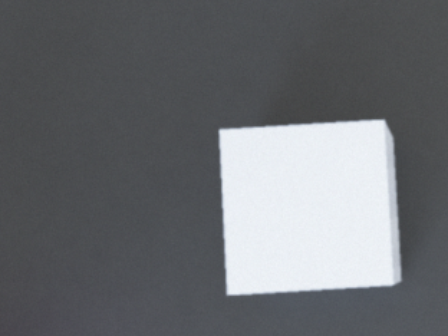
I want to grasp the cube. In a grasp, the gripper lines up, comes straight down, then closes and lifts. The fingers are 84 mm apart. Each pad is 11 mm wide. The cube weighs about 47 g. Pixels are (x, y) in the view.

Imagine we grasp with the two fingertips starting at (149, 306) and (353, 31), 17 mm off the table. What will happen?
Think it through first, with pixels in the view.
Way in: clear.
The fingers overlap it by 20 mm from their tips.
They meet a corner or a slope.
That's too steep for friction to hold.
Answer: It slips out as the fingers close.
